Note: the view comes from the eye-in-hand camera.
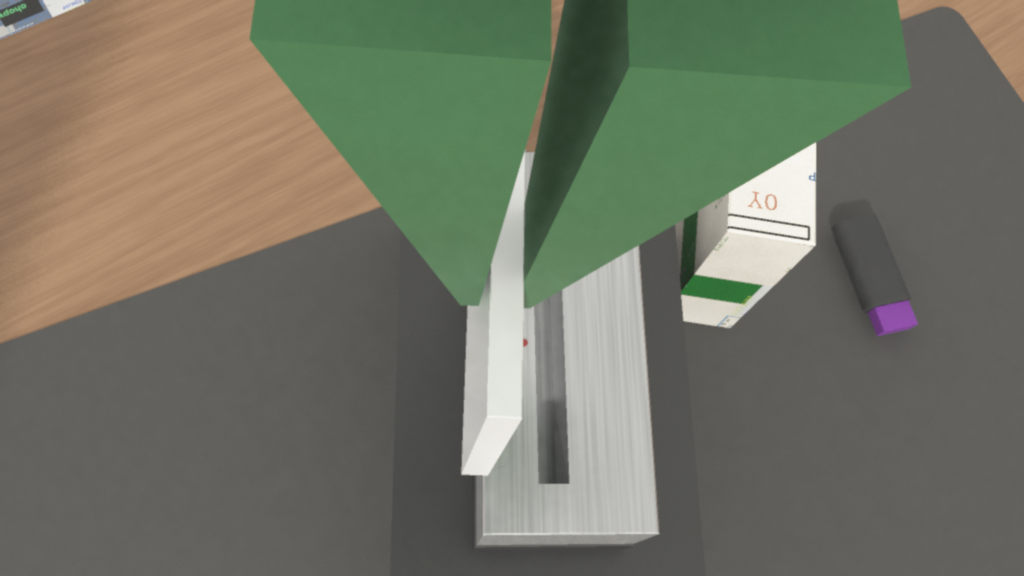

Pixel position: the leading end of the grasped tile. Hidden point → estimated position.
(479, 330)

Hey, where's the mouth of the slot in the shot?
(549, 343)

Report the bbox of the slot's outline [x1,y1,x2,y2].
[531, 216, 569, 484]

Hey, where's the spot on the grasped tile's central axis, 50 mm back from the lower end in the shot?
(504, 246)

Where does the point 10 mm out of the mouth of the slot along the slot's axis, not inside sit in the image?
(555, 331)

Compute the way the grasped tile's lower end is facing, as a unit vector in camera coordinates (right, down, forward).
[-0.13, 0.36, 0.92]

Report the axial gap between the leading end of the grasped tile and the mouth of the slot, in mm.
10.5 mm

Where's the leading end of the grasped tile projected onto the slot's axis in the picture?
(555, 330)

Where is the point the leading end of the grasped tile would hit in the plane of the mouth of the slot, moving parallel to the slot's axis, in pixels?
(476, 343)

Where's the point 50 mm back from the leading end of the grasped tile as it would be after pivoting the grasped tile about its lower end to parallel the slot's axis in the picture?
(494, 249)

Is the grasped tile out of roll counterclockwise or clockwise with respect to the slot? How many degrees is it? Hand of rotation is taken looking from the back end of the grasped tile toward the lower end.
Clockwise, 2 degrees

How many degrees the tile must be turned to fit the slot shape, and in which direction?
2° counterclockwise

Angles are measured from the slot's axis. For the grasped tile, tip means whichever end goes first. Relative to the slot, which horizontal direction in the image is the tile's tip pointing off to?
Left

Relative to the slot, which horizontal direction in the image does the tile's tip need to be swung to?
Right

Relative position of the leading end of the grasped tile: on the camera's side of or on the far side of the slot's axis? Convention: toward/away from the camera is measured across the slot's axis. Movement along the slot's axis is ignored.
Camera's side

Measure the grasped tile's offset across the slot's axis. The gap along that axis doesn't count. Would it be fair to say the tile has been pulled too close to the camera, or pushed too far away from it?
pulled

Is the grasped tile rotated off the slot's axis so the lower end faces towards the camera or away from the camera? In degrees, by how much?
Towards, 1 degree
